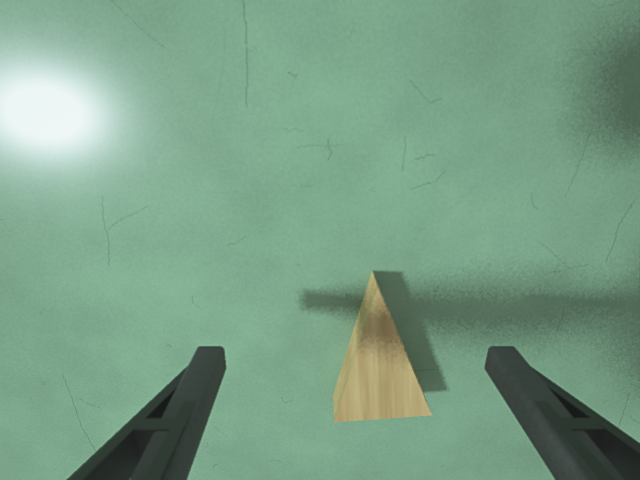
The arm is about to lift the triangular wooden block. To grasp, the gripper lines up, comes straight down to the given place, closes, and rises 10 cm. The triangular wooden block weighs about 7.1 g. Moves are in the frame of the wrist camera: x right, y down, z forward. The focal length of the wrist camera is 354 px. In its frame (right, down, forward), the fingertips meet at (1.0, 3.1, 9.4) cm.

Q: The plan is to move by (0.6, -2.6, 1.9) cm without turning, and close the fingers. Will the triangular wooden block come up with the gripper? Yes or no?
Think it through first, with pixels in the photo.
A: Open fingertips: (259, 256) and (474, 256)
Their height above the table: 0.5 cm
Way in: clear.
Between the pads: nothing. They close 0.5 cm to the side of it.
Answer: No

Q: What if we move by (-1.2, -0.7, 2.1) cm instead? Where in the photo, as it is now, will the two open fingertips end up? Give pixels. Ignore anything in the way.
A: (205, 315) and (417, 315)

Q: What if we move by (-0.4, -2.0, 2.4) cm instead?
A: (232, 274) and (439, 274)

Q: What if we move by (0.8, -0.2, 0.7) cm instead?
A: (259, 343) and (501, 343)

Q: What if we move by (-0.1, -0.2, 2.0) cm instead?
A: (240, 330) and (455, 330)

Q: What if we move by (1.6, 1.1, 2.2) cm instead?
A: (292, 367) and (502, 367)
